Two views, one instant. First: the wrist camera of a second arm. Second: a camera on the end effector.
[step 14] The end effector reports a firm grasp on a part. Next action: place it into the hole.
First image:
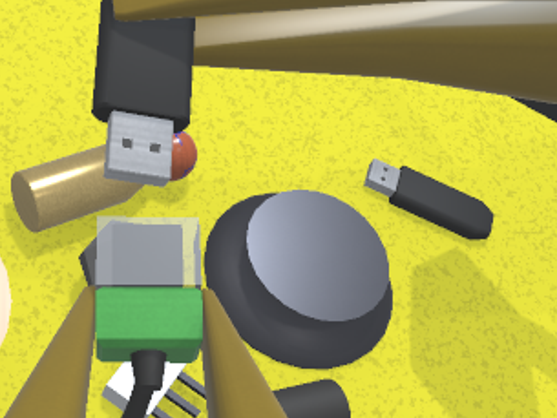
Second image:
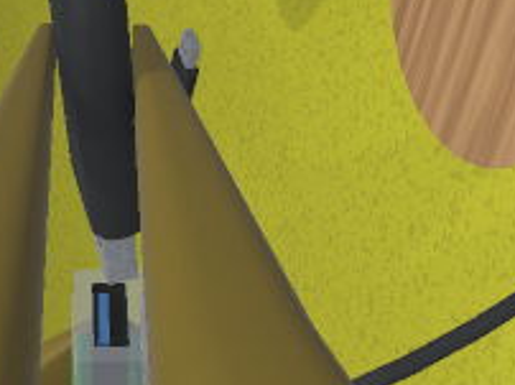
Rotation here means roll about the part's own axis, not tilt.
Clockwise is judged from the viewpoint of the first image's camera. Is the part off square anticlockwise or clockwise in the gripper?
clockwise
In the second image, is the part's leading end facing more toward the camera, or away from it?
away
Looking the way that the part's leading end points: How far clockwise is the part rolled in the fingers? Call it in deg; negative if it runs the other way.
-13
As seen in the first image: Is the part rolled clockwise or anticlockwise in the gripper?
clockwise
